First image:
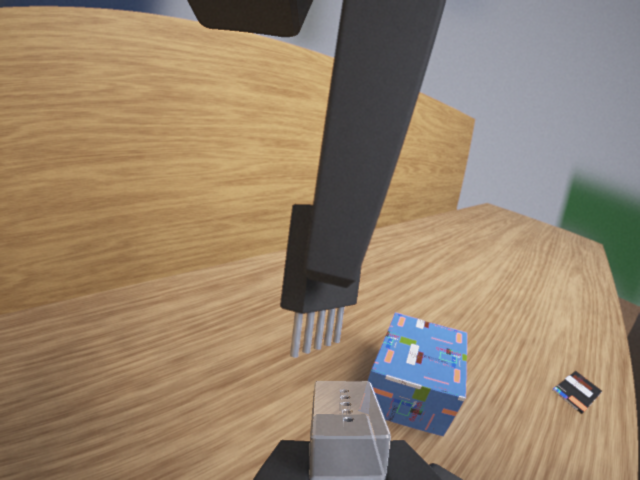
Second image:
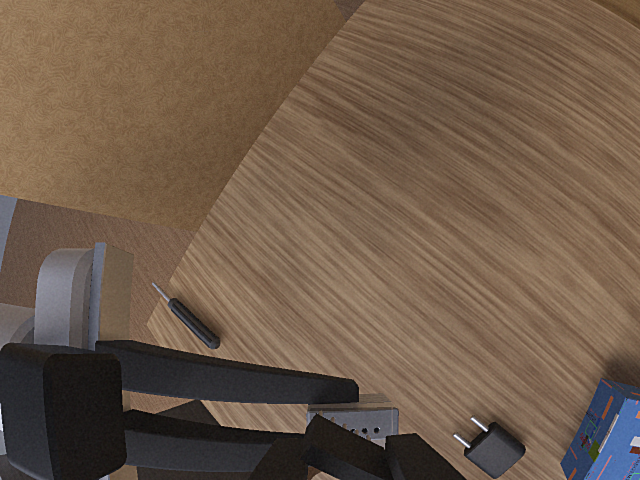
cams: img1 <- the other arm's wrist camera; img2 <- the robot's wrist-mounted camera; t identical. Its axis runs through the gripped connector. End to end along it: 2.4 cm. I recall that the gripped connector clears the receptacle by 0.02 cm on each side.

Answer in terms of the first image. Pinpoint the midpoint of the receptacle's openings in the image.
[346, 403]
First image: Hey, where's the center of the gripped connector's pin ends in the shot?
[317, 348]
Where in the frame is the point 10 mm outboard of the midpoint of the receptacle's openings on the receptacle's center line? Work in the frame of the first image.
[348, 356]
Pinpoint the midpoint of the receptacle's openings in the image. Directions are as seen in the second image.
[353, 431]
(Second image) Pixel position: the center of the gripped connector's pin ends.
[344, 425]
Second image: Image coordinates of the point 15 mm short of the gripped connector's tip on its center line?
[346, 451]
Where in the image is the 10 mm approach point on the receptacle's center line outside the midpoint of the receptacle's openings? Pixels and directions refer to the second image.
[356, 442]
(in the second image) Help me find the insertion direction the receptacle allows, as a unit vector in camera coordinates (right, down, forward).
[0.01, 0.25, 0.97]
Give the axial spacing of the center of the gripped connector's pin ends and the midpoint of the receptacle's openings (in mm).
12
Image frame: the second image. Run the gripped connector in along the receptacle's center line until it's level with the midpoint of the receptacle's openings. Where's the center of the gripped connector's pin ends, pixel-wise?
[341, 413]
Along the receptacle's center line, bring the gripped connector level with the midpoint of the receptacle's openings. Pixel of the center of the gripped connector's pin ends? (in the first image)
[315, 410]
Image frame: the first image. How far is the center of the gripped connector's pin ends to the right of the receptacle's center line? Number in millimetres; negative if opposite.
-6
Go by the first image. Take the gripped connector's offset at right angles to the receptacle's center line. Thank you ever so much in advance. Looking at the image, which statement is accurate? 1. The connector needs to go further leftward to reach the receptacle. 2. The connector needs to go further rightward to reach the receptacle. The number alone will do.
2
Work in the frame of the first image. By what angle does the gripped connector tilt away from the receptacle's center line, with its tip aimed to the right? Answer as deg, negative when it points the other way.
-6
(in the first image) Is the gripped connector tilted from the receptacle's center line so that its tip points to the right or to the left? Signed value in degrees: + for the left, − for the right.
6
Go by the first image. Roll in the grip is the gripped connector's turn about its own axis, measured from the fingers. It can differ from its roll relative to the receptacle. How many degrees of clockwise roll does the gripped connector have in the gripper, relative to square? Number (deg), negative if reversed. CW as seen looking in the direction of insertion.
31
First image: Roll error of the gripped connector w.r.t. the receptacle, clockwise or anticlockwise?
Clockwise
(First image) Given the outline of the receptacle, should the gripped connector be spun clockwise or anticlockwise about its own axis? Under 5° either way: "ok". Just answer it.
Anticlockwise
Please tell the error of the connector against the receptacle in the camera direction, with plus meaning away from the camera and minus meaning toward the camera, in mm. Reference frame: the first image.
-4 mm
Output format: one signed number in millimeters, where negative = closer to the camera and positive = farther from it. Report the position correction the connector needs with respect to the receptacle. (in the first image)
4
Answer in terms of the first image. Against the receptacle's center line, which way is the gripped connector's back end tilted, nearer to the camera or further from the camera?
Nearer
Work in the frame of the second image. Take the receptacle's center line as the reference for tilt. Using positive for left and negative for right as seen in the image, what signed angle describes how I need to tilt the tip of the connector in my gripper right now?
3°
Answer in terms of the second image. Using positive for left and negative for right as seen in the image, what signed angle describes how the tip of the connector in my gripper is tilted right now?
-3°
